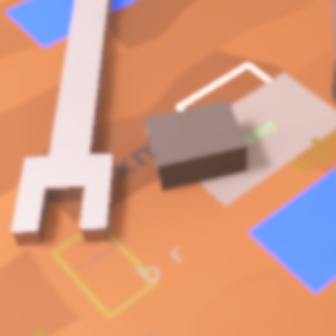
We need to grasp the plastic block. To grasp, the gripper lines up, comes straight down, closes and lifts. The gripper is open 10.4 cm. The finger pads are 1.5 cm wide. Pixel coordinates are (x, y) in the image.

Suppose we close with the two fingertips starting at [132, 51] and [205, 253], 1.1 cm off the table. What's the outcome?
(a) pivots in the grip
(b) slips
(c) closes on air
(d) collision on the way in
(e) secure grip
e
